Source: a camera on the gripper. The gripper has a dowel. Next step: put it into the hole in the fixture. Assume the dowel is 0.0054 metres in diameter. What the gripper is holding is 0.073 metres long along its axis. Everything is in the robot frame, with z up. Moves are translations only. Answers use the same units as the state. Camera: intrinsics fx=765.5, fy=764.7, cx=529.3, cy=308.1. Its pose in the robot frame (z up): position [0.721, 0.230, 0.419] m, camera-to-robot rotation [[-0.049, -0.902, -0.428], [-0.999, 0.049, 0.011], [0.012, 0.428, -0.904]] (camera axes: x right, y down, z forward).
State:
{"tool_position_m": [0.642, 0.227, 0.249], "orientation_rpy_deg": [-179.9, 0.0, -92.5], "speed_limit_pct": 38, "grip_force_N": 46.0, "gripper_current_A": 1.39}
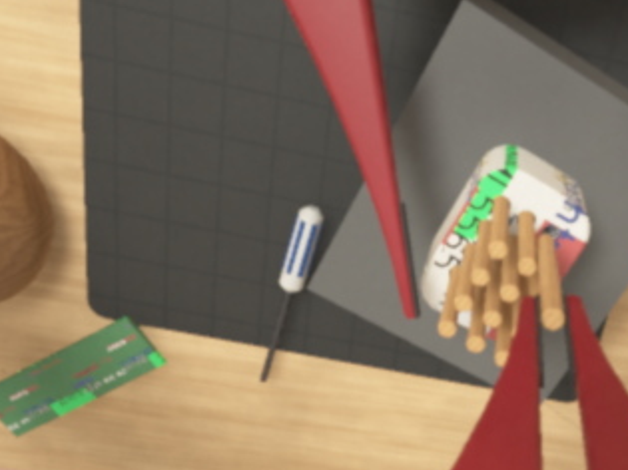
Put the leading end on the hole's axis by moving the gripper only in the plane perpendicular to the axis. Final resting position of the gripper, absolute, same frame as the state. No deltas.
[0.640, 0.225, 0.249]
